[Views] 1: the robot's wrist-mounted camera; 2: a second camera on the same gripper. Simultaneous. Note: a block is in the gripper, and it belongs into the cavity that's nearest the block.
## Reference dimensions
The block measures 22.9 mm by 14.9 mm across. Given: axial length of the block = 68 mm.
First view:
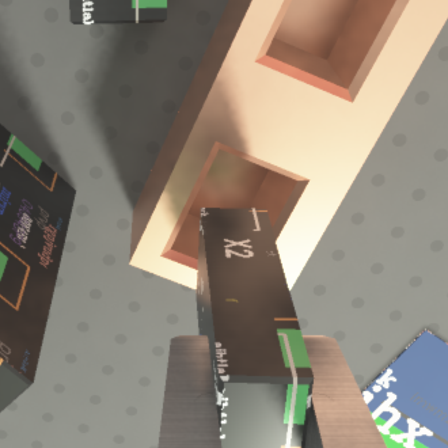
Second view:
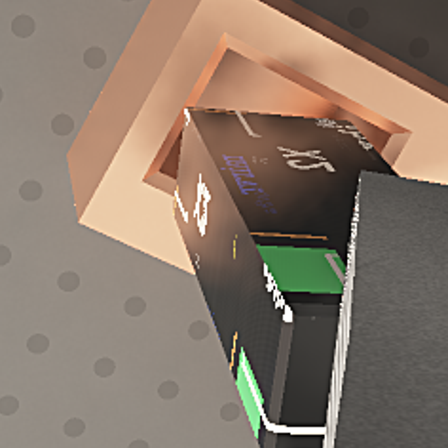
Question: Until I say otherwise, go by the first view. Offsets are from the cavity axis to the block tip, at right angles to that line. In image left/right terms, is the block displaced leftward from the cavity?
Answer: Yes
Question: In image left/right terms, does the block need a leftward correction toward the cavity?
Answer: No
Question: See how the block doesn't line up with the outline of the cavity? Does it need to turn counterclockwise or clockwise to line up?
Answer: clockwise
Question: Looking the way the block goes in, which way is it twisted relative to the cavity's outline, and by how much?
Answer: Counterclockwise, 22°
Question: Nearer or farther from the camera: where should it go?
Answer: nearer
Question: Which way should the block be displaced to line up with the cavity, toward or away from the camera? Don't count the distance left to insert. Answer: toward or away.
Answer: toward
